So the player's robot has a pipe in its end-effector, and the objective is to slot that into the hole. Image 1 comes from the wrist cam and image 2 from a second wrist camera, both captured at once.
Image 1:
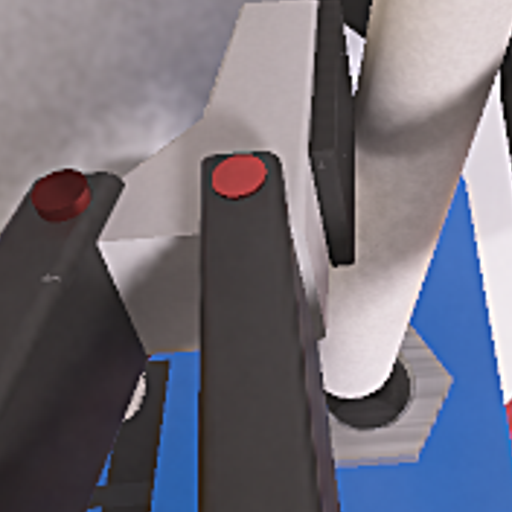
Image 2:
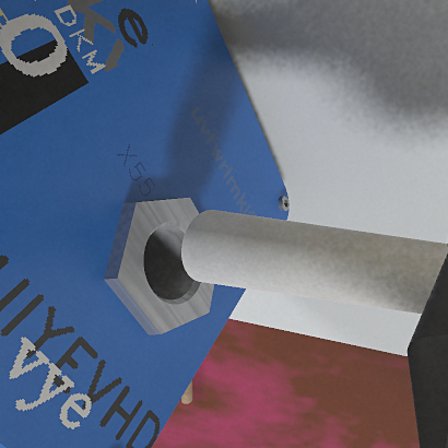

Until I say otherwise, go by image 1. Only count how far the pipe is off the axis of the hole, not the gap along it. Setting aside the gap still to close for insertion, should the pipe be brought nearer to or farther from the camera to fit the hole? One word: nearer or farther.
nearer
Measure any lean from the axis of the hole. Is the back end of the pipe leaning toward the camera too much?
Yes
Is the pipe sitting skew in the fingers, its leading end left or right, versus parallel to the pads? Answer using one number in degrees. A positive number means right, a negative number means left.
-13.0
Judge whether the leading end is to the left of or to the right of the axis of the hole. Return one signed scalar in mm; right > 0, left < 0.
-2.9
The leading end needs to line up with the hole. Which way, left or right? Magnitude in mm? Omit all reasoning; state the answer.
2.9 mm right
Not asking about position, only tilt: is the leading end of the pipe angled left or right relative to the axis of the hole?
Left
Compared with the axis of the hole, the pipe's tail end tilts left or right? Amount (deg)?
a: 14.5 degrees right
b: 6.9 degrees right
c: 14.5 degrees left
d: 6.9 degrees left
b
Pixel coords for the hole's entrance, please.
[366, 383]
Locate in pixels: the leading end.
[350, 353]
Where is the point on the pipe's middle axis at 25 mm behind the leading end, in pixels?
[369, 280]
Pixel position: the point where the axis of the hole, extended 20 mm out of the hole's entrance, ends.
[368, 314]
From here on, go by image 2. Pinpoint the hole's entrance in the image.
[176, 262]
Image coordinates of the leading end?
[209, 246]
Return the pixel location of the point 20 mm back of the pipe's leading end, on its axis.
[307, 260]
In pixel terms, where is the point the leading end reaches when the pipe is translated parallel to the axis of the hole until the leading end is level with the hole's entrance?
[173, 247]
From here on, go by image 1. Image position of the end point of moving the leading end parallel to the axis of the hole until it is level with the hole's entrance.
[350, 376]
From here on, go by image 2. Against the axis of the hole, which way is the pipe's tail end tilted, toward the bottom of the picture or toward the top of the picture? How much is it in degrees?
10.4 degrees down
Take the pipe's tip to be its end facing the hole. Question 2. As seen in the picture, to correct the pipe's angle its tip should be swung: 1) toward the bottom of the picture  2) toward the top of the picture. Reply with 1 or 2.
1
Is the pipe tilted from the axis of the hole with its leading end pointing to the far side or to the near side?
Far side
